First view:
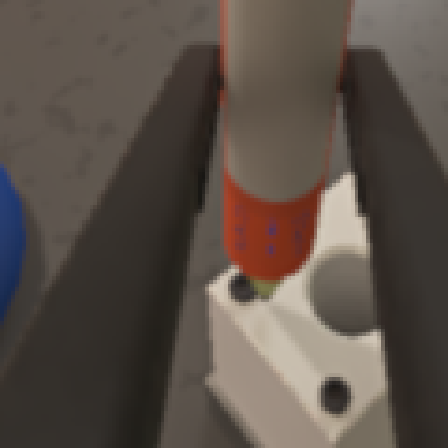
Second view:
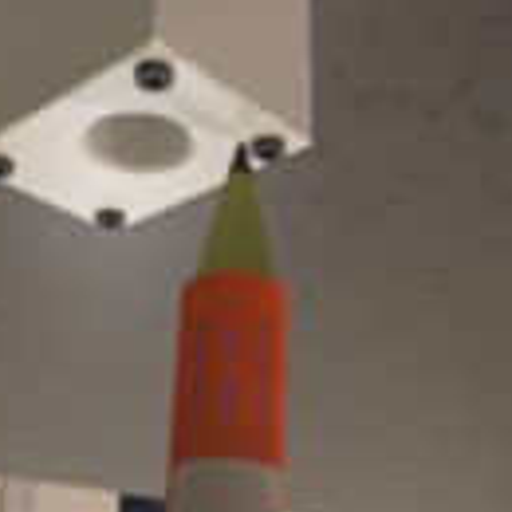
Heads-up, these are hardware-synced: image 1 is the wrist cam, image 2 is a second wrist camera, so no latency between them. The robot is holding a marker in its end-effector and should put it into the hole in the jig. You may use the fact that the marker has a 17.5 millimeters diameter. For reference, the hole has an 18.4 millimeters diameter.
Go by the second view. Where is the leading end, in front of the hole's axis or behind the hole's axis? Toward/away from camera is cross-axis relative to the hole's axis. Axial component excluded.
In front
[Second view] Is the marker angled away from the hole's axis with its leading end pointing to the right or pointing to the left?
Right
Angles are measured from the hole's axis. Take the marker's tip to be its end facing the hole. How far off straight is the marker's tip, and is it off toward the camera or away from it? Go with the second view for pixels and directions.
6°, away from the camera
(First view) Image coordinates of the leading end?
(264, 297)
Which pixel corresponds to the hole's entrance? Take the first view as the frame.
(351, 290)
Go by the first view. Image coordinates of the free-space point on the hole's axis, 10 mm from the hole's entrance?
(353, 265)
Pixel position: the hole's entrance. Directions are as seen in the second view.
(138, 144)
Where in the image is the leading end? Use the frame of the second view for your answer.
(241, 145)
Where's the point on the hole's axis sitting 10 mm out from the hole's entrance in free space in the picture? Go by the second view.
(135, 195)
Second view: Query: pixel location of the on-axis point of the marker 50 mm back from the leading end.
(228, 414)
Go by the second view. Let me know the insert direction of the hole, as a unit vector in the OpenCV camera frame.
[0.02, -0.96, 0.28]
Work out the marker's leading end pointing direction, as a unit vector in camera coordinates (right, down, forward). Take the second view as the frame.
[0.06, -0.93, 0.37]
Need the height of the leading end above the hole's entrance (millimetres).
1.8 mm
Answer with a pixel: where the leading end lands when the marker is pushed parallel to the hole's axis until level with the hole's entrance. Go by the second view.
(241, 136)
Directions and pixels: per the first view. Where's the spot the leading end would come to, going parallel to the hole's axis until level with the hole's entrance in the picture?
(265, 301)
